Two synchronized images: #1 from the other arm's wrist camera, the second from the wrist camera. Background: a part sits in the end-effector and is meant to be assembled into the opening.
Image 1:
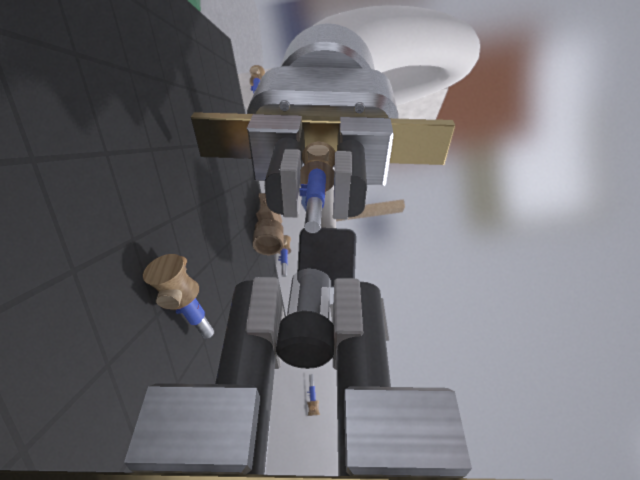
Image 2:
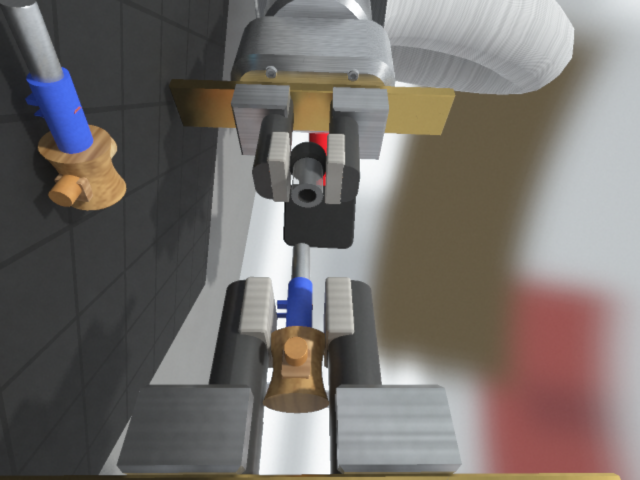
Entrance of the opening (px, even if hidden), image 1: [311, 281]
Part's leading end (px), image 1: [312, 227]
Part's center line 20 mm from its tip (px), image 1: [315, 193]
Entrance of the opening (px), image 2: [307, 195]
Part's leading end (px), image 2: [301, 248]
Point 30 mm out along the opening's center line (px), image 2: [305, 262]
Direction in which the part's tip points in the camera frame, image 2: [-0.01, -0.76, 0.65]
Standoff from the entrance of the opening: 24.4 mm
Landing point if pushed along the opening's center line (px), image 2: [303, 196]
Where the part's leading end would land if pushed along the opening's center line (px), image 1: [306, 281]
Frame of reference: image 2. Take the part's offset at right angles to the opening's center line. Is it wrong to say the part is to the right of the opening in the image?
Yes
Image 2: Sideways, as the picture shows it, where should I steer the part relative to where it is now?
Further right
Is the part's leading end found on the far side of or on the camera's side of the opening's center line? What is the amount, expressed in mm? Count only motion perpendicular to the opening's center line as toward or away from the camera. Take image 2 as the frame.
0.1 mm to the far side
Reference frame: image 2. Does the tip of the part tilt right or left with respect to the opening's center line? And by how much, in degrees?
0°
